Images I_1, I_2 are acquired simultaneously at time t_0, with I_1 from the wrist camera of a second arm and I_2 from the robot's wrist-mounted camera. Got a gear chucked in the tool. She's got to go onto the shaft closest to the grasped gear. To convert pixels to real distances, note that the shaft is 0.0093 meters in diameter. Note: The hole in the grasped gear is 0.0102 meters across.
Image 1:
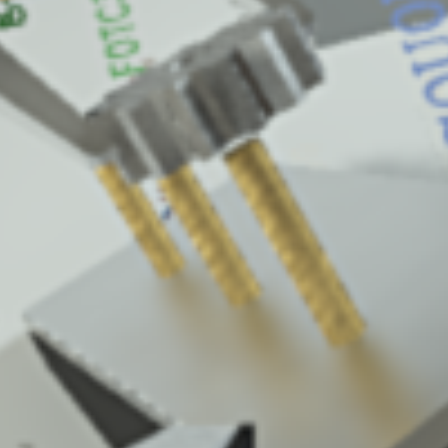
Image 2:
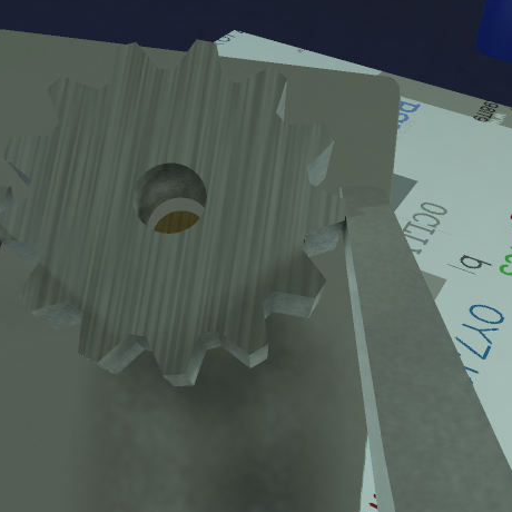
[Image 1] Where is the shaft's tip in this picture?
[240, 147]
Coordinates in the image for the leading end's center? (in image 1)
[226, 125]
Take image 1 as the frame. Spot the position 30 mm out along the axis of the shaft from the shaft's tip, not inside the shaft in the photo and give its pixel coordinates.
[170, 24]
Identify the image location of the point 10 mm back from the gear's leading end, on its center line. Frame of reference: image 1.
[203, 84]
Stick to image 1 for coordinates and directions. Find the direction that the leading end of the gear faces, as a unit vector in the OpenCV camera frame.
[0.44, 0.85, 0.29]
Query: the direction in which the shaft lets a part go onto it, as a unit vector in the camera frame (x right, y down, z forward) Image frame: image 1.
[0.43, 0.85, 0.29]
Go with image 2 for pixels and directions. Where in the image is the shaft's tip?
[180, 238]
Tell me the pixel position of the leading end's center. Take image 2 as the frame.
[179, 228]
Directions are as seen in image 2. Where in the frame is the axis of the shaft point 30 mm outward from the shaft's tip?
[161, 177]
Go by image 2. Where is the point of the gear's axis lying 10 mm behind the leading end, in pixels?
[173, 210]
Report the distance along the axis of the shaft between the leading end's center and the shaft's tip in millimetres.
5.7 mm
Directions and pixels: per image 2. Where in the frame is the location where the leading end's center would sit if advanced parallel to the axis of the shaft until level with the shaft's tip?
[182, 238]
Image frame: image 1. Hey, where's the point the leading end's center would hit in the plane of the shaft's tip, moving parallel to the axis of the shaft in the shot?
[239, 148]
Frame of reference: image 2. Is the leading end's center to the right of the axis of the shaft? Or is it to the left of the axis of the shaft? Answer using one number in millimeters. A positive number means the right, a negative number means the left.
0.3
